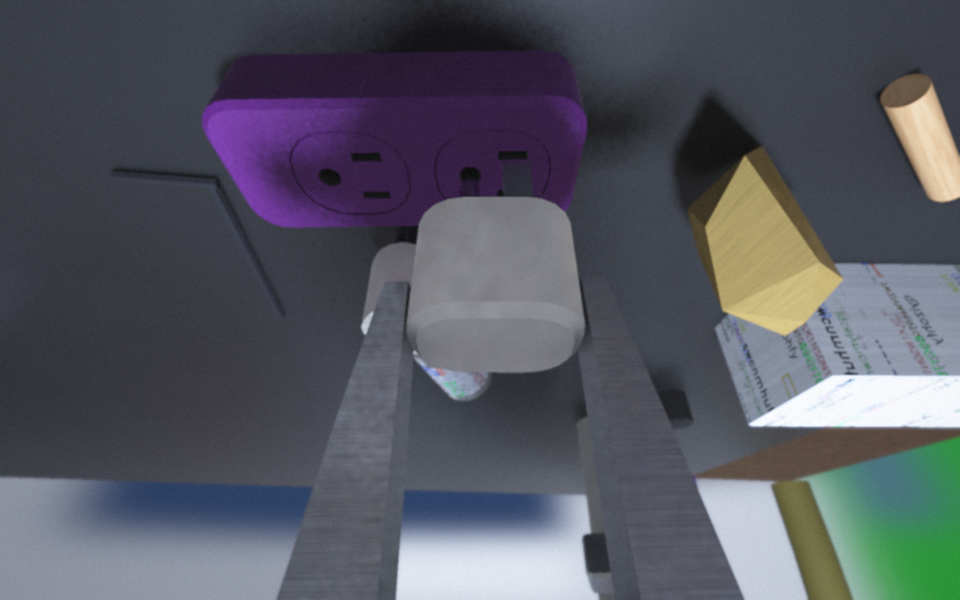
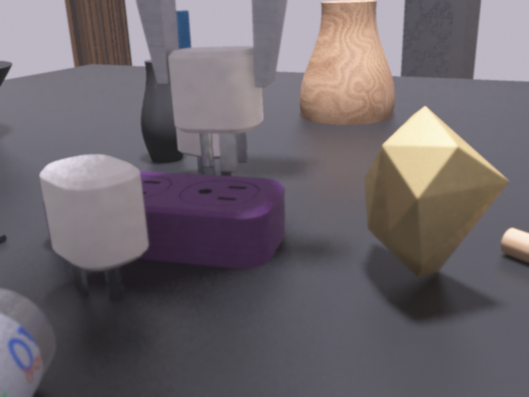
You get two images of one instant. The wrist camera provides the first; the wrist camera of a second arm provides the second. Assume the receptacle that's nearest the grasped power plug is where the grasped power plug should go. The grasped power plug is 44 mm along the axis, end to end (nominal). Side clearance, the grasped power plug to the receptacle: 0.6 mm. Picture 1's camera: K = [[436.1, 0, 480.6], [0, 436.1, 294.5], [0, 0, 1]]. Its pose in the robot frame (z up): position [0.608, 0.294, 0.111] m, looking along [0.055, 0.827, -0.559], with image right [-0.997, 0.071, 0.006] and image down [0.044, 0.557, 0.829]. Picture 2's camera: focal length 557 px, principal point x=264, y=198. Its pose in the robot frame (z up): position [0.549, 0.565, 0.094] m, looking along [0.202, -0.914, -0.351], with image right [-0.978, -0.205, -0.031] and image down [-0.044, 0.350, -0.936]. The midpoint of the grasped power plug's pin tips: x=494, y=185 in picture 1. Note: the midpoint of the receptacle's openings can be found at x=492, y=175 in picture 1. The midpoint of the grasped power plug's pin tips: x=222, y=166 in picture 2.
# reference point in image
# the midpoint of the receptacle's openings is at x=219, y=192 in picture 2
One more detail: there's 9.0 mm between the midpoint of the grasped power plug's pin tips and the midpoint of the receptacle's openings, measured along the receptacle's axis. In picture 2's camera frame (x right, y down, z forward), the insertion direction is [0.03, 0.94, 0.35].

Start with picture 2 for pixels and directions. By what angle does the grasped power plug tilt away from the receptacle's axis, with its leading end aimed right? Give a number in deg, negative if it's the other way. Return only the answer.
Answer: +0.7

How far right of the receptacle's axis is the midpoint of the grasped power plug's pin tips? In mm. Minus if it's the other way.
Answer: +1.8

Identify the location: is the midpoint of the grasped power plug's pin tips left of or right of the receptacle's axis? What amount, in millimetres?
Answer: right, 1.8 mm

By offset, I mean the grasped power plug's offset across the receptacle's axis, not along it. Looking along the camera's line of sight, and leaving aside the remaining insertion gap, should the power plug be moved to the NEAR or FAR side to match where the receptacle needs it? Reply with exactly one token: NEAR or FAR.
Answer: NEAR

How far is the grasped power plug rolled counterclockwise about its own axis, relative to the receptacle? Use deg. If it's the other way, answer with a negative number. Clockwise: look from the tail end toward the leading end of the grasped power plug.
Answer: +0.5
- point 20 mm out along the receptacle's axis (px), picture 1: x=494, y=232
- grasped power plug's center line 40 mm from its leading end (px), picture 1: x=494, y=328
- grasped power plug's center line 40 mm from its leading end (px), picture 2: x=214, y=61
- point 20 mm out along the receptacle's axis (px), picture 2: x=216, y=141
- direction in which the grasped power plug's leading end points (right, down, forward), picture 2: [0.04, 0.94, 0.34]
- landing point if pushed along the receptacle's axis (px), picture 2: x=223, y=188
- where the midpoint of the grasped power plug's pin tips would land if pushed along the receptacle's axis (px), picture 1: x=493, y=161
